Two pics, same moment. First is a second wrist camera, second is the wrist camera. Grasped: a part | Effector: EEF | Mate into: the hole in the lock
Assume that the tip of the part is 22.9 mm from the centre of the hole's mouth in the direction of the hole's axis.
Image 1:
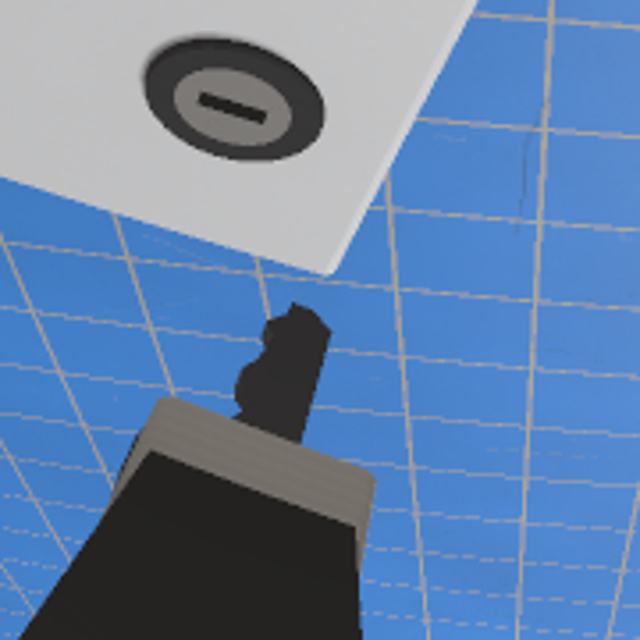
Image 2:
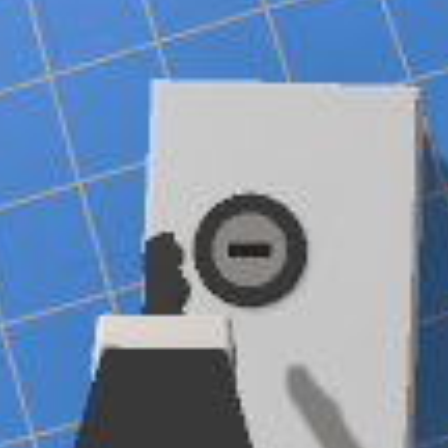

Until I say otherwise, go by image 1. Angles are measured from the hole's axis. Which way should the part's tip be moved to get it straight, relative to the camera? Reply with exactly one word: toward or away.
toward

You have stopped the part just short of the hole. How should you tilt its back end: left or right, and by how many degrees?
Right, 4.6°

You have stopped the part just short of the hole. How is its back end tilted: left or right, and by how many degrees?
Left, 4.6°

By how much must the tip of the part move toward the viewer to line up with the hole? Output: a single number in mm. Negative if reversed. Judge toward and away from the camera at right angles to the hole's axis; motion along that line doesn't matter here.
0.4
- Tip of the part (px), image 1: (299,314)
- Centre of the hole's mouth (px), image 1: (232,107)
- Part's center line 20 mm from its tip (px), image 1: (268,408)
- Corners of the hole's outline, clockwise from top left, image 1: (201,90), (268,111), (263,124), (196,104)
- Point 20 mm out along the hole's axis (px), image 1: (192,261)
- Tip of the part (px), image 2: (167,238)
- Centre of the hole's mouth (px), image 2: (249,249)
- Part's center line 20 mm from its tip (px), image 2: (166,301)
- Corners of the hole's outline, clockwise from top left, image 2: (228,241), (271,243), (270,257), (227,256)
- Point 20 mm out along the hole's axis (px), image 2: (241,238)
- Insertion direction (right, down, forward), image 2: [0.12, 0.12, 0.99]
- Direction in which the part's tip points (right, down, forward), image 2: [0.00, -0.44, 0.90]
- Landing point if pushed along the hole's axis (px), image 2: (183,251)
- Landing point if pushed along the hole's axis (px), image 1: (335,135)
